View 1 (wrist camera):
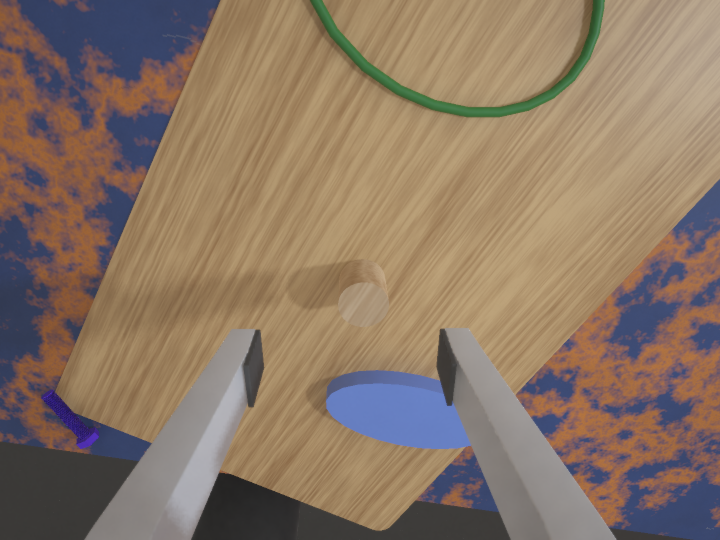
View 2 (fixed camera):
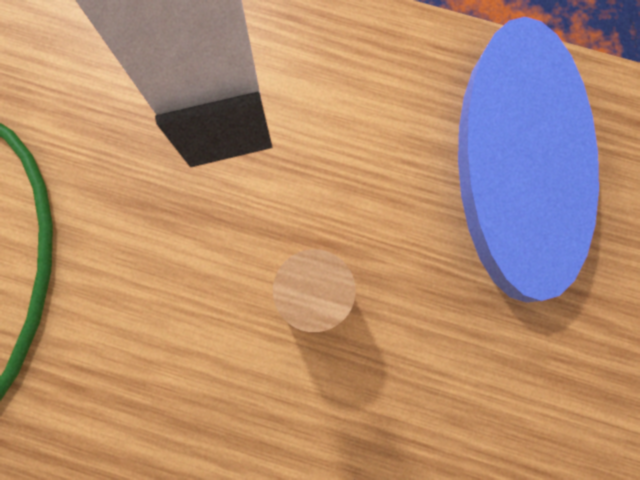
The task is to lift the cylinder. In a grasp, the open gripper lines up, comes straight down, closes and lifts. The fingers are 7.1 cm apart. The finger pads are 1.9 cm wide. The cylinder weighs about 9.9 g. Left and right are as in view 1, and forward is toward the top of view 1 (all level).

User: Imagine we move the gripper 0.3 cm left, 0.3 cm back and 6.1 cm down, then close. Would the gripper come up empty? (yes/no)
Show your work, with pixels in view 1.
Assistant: Open fingertips: (277, 286) and (412, 285)
Their height above the table: 2.4 cm
Way in: clear.
The fingers overlap it by 0.5 cm from their tips.
Width at the pads: 2.6 cm
Once gripped, the pads press on it head-on.
Weight: about 9.9 g
Center of mass: (362, 292), 0.6 cm horizontally from the middle of where it's gripped
The pads can hold that.
Answer: no

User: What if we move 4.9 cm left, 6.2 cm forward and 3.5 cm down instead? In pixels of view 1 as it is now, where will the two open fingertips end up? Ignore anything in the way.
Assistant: (145, 175) and (317, 176)

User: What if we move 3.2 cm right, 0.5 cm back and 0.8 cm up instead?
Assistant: (342, 371) and (521, 369)

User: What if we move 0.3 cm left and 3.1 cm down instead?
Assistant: (266, 310) and (419, 309)

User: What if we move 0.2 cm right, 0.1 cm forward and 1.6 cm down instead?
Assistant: (273, 326) and (436, 325)

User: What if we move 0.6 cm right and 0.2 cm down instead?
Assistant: (279, 345) and (452, 344)

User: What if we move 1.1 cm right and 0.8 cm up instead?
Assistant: (286, 360) and (468, 359)

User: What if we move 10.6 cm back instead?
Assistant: (281, 523) and (422, 521)

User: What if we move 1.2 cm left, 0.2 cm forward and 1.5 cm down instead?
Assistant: (240, 324) and (404, 324)
